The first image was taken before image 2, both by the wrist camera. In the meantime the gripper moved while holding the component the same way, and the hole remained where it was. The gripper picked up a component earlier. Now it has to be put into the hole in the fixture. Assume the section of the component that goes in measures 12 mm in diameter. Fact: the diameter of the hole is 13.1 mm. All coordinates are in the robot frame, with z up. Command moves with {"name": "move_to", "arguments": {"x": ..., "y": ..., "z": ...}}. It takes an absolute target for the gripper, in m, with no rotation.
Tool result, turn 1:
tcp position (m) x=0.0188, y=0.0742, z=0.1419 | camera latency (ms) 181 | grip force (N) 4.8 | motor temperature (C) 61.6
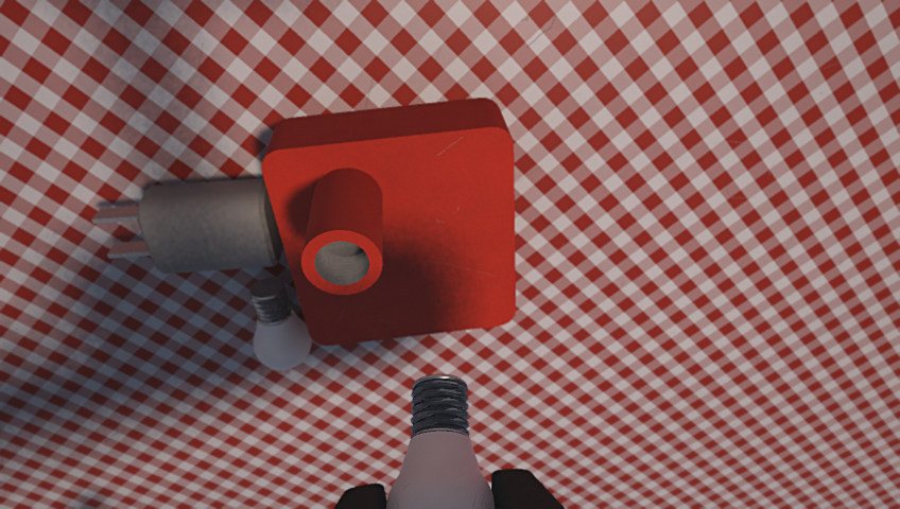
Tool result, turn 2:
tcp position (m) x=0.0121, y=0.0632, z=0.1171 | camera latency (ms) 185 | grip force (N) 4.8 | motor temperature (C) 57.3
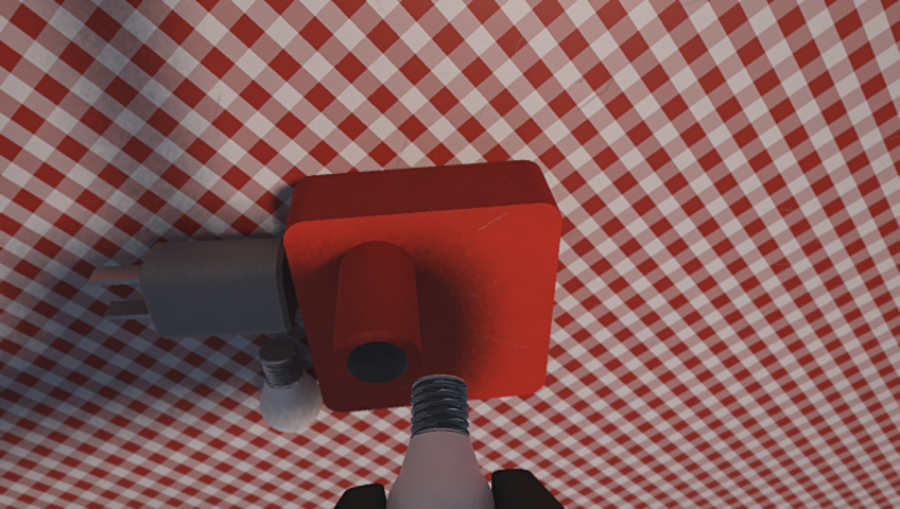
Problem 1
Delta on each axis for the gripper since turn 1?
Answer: x=-0.0067, y=-0.0110, z=-0.0248
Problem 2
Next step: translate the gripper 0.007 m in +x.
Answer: {"name": "move_to", "arguments": {"x": 0.0191, "y": 0.0632, "z": 0.1171}}
